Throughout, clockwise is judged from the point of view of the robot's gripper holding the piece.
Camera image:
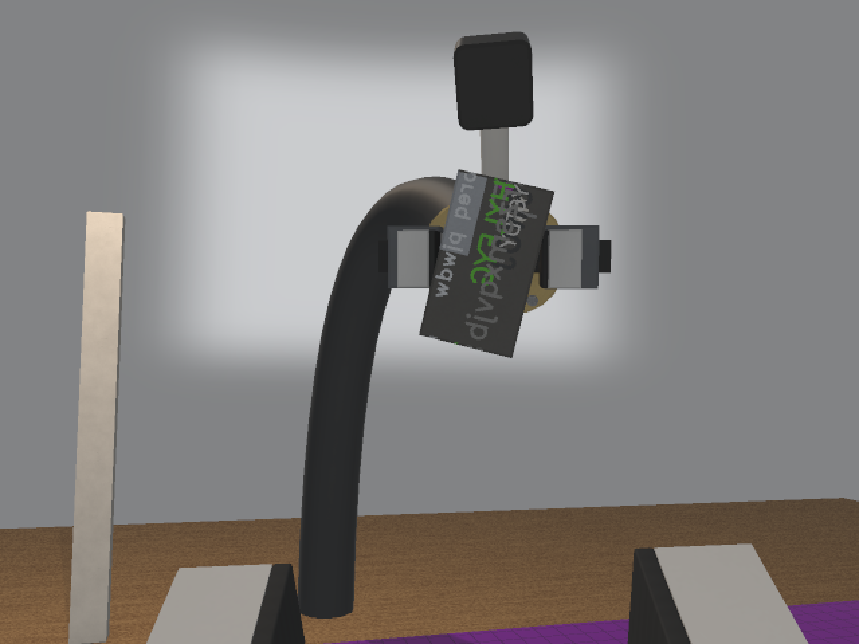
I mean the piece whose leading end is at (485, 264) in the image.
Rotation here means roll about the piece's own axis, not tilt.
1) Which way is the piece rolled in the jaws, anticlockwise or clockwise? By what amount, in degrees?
anticlockwise, 13 degrees
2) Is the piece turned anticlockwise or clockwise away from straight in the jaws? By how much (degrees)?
anticlockwise, 13 degrees
